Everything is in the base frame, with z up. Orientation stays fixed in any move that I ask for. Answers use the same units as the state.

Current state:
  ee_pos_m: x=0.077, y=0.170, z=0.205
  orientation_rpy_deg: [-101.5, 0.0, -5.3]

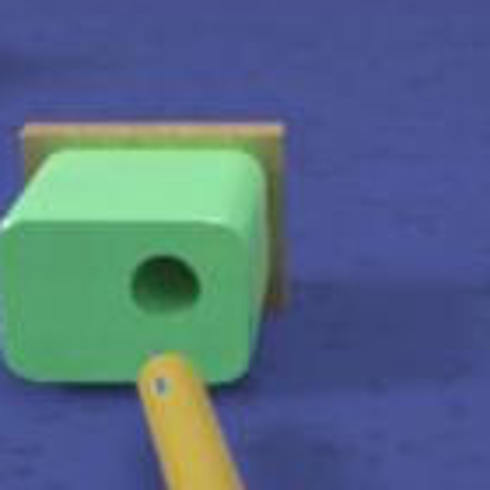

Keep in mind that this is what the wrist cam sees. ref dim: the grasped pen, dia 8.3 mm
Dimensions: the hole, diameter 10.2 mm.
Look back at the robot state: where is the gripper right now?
x=0.077, y=0.170, z=0.205
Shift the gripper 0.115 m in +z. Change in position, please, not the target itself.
x=0.000, y=0.000, z=0.115
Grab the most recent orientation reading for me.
[-101.5, 0.0, -5.3]
